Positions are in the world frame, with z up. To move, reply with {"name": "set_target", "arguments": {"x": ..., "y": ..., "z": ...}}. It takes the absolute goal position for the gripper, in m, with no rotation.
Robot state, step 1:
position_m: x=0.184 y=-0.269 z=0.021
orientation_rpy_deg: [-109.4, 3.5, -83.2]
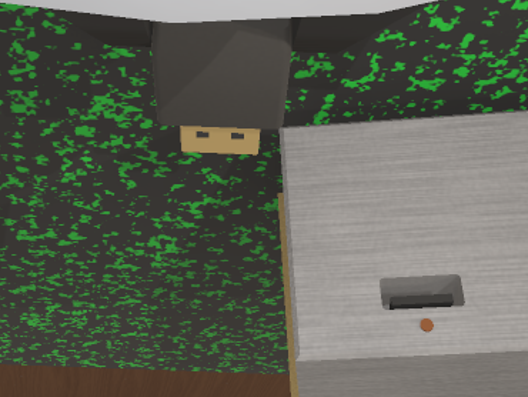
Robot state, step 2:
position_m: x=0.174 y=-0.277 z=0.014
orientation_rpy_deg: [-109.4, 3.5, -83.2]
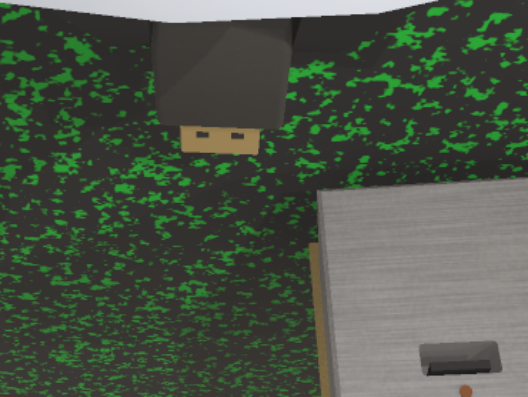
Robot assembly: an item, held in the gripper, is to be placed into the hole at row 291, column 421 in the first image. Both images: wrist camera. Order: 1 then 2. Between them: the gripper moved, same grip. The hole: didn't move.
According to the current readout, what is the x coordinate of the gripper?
0.174 m
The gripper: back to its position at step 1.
{"name": "set_target", "arguments": {"x": 0.184, "y": -0.269, "z": 0.021}}
